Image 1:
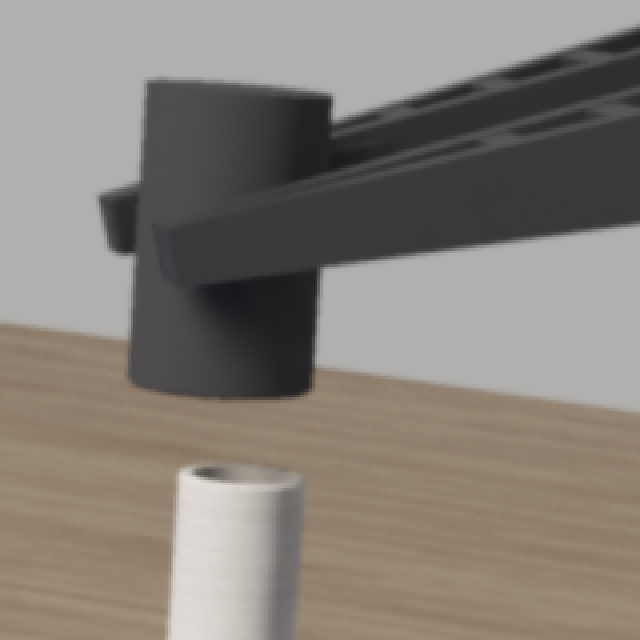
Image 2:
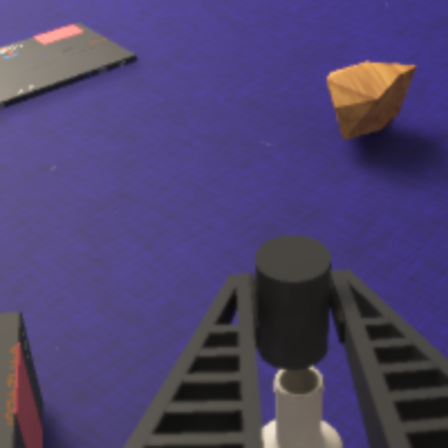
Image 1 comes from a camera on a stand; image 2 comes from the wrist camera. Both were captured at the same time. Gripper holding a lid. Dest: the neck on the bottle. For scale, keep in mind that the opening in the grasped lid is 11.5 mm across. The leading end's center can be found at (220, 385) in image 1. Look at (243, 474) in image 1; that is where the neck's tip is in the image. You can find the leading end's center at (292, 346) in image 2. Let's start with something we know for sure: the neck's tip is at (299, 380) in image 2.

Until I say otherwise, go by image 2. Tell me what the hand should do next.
Shift the lid 1.5 mm to the right and 2.7 mm nearer to the camera. Then slide it straight on.

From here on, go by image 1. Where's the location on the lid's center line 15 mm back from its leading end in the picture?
(232, 208)

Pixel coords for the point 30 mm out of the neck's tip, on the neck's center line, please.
(267, 123)

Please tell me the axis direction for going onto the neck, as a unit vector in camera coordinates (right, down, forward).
[-0.09, 0.99, 0.11]

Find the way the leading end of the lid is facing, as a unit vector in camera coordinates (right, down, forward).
[-0.09, 0.99, 0.11]

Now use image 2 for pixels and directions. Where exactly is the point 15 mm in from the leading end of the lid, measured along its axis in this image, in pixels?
(292, 295)

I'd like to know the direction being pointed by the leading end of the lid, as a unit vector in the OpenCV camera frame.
[-0.01, 0.92, 0.39]

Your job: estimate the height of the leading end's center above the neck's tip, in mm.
7.8

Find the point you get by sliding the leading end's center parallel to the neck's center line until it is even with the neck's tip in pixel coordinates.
(292, 371)

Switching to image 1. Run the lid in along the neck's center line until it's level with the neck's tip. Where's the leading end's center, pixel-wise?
(214, 477)
